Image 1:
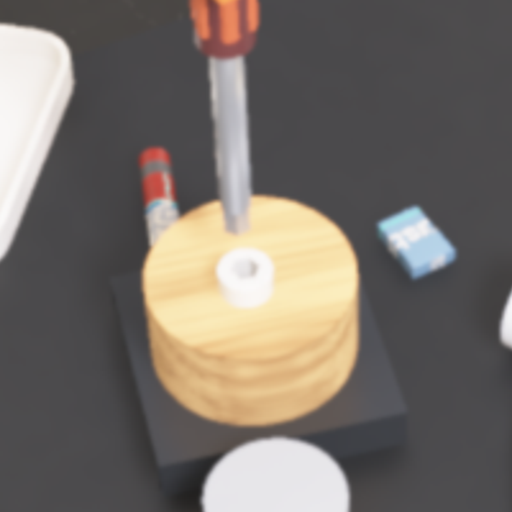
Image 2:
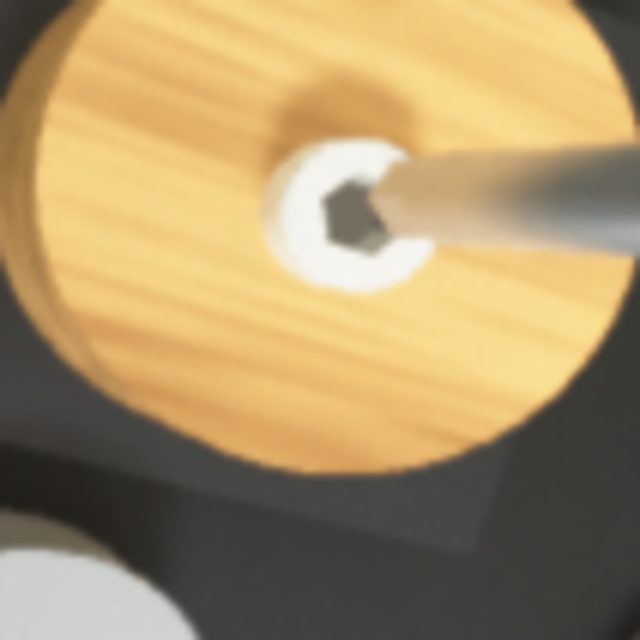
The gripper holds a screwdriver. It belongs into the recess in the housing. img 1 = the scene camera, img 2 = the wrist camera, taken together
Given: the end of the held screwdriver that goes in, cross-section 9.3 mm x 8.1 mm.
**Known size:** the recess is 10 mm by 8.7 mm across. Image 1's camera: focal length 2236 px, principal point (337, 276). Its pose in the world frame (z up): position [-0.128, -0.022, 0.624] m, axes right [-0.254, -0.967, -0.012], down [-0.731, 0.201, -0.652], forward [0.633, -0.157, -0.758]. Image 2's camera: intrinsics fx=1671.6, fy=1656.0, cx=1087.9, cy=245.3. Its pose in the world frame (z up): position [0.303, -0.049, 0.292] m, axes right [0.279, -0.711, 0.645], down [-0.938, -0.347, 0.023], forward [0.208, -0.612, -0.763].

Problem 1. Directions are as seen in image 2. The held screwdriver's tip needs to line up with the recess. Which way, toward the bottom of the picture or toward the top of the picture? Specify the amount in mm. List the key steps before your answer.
Leading end at (413, 197), recess at (364, 214)
Gap along the axis ≈ 18.4 mm
Pushed straight in, it lands at (357, 197)
Its miss has a component of 16.7 px toward the top of the picture
Scale that way ≈ 8.95 px/mm
Offset = 16.7 / 8.95 = 1.9 mm
Answer: down, 1.9 mm
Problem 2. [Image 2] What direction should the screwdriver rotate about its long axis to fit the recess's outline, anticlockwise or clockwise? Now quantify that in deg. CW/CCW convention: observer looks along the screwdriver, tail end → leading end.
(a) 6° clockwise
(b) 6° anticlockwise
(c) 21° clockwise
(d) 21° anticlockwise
c
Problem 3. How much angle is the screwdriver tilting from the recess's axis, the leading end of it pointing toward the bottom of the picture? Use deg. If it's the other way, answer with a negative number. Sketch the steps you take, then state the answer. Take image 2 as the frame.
Leading end at (413, 197)
30 mm back along its center line: (530, 198)
If it were straight, that would be at (527, 198)
The difference has a component of 0.3 px toward the bottom of the picture
At about 11.19 px/mm, that's 0.3 / 11.19 = 0.0 mm
Its tail end leans asin(0.0 / 30) = 0° that way
Answer: 0
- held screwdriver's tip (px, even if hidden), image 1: (236, 226)
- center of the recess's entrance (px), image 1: (244, 268)
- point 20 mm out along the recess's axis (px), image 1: (242, 225)
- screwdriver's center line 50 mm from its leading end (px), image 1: (230, 109)
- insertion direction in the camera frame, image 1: [0.01, 0.65, 0.76]
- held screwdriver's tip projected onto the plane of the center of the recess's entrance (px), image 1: (239, 265)
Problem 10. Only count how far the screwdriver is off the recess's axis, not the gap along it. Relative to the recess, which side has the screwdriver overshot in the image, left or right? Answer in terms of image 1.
Left
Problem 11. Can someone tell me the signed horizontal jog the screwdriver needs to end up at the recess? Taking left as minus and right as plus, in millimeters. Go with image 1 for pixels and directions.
+1.6 mm
